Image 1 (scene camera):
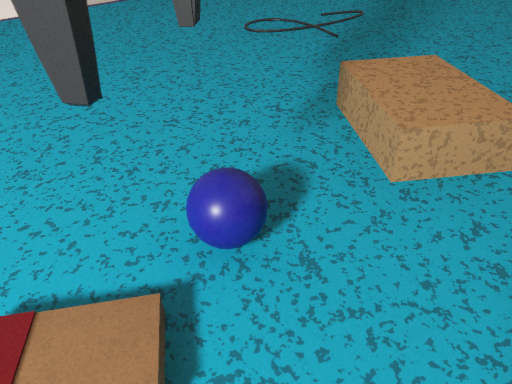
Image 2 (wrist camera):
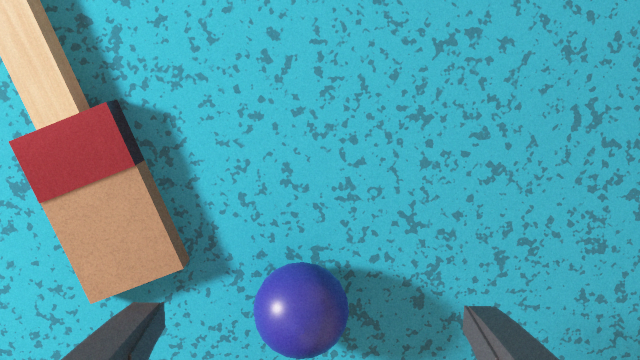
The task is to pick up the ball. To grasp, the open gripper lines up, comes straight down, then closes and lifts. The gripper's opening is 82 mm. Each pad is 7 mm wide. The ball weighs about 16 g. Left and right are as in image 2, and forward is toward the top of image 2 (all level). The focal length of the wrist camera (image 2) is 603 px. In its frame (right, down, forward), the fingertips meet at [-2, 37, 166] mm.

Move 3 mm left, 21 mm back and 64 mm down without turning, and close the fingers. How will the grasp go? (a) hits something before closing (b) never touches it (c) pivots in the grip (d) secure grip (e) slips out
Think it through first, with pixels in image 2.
Open fingertips: [201, 296] and [413, 298]
Their height above the table: 22 mm
Way in: clear.
The fingers overlap it by 15 mm from their tips.
Width at the pads: 34 mm
Once gripped, the pads press on it about 15° from head-on.
Weight: about 16 g
Center of mass: [301, 309], 6 mm horizontally from the middle of where it's gripped
The pads can hold that.
Answer: d
